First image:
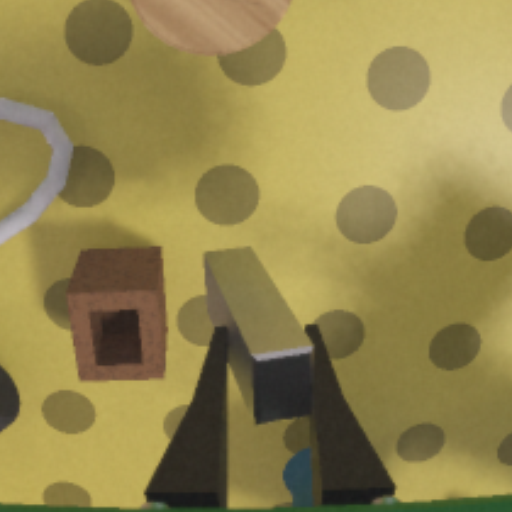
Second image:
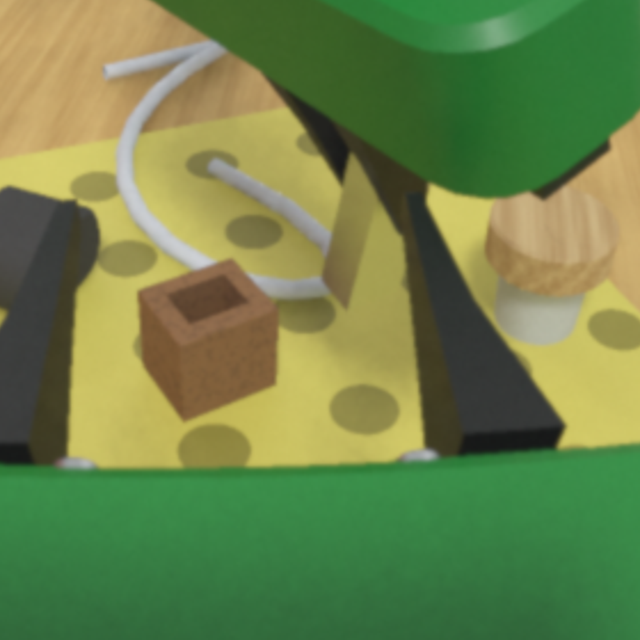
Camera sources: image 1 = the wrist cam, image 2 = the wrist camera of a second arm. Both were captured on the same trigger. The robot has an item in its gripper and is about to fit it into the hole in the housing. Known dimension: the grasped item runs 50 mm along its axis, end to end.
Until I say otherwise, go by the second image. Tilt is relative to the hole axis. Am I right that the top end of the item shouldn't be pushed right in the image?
Yes
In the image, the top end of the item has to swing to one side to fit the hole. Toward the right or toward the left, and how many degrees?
Toward the left, 6.6°
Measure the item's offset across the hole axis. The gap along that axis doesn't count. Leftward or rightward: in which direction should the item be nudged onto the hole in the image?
Leftward
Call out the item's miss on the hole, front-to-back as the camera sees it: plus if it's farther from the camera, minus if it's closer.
-12.3 mm
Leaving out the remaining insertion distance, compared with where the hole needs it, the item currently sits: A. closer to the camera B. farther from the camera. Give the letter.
A
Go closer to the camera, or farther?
Farther.
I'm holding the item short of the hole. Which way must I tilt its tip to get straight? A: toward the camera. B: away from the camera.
A
